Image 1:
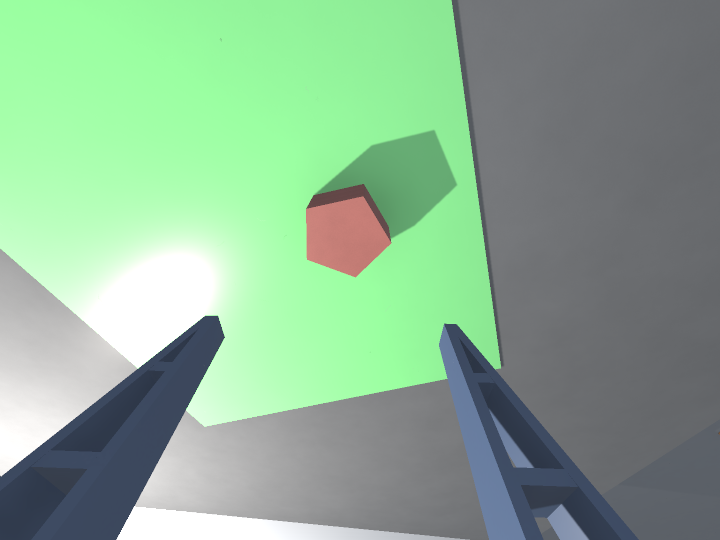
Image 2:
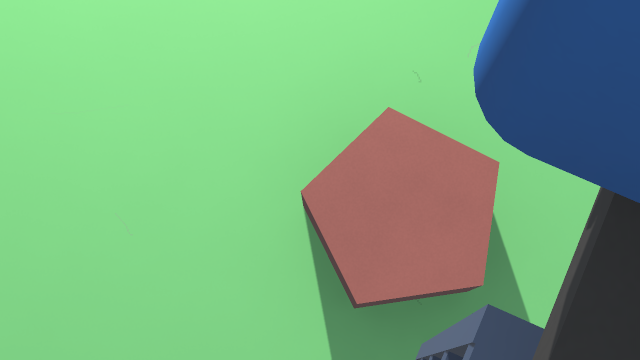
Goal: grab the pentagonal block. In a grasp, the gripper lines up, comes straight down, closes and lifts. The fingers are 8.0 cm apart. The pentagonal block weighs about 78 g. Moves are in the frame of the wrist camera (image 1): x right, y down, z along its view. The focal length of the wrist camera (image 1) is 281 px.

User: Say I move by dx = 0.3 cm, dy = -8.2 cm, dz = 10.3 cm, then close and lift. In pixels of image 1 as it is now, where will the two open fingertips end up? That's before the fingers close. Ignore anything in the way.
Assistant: (295, 185) and (405, 189)

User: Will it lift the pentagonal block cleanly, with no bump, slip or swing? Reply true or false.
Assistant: false

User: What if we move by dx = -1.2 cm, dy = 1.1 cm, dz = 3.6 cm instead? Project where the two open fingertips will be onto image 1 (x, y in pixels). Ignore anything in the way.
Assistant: (233, 334) and (396, 340)

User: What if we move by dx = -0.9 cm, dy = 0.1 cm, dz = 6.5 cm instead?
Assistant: (260, 305) and (394, 310)

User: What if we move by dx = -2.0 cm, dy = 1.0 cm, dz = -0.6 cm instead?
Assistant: (152, 359) and (387, 367)

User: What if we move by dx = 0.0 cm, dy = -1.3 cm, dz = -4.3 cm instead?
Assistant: (122, 307) and (499, 320)
